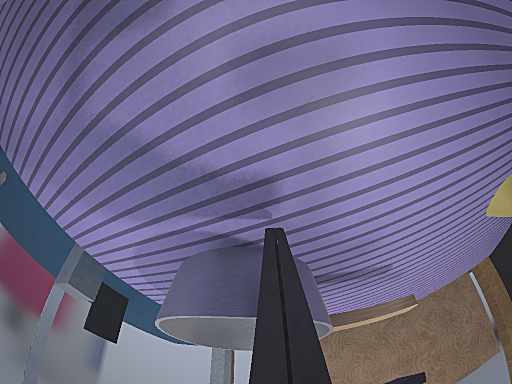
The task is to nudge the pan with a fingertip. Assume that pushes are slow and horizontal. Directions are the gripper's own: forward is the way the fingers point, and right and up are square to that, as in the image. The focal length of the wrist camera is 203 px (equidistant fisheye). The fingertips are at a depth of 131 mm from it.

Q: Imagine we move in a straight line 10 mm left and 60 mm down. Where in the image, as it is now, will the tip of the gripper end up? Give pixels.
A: [257, 274]

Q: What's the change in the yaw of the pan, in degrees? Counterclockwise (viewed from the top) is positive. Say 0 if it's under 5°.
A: 0

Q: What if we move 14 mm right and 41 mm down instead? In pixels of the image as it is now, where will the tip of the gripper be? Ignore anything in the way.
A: [288, 262]

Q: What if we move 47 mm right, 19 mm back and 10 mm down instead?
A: [344, 258]

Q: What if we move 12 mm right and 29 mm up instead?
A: [297, 194]
